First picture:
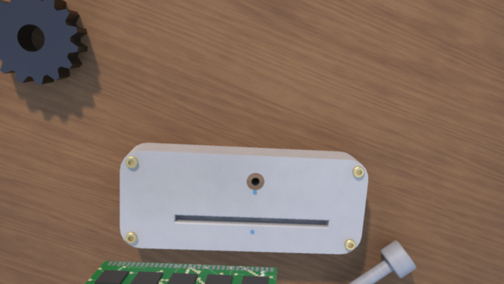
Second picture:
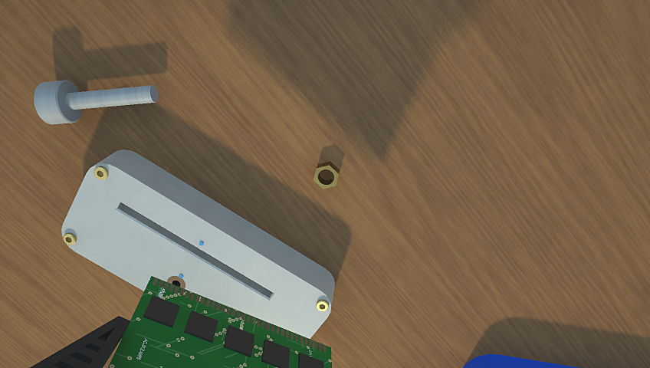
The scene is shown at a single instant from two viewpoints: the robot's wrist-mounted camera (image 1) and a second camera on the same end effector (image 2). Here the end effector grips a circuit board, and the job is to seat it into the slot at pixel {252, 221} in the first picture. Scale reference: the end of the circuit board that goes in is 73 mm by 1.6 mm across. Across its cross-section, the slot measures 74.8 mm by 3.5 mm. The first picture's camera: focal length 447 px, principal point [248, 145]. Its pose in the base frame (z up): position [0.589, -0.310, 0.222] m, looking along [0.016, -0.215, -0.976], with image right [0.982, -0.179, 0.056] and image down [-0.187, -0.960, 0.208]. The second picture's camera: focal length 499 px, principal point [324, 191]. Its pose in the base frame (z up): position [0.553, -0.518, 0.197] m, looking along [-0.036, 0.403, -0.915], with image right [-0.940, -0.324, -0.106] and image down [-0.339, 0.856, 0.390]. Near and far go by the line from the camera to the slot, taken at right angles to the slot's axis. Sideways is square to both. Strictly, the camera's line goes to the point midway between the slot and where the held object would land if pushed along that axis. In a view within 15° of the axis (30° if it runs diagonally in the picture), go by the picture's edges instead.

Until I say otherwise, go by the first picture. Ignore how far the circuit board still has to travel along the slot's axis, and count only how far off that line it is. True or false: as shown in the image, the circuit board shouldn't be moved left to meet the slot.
True

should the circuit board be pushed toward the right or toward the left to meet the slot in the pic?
toward the right

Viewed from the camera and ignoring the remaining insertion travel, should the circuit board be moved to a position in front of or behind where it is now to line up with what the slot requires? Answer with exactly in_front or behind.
in_front

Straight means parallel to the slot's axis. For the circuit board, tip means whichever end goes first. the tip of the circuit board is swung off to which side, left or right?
right

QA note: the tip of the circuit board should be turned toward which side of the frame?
Left

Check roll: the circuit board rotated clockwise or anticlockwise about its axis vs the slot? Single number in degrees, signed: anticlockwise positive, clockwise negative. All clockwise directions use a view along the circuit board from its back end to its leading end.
4

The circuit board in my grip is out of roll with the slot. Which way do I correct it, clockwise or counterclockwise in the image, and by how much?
Clockwise, by 4°.
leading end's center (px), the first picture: [189, 265]
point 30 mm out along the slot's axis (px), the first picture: [257, 248]
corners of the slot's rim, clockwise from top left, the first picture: [175, 215], [329, 220], [328, 227], [175, 222]
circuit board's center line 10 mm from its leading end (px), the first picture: [184, 277]
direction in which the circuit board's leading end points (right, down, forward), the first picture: [0.09, -0.20, 0.98]
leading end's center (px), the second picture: [244, 314]
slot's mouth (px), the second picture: [196, 251]
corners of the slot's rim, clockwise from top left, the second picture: [119, 202], [272, 293], [268, 298], [116, 208]
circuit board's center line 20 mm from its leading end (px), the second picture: [237, 355]
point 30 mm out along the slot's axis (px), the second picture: [168, 292]
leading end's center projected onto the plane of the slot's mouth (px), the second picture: [262, 271]
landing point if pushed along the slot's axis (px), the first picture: [194, 236]

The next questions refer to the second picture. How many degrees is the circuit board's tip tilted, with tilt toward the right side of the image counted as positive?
-8°

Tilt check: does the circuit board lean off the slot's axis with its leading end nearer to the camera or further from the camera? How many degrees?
nearer, 1°
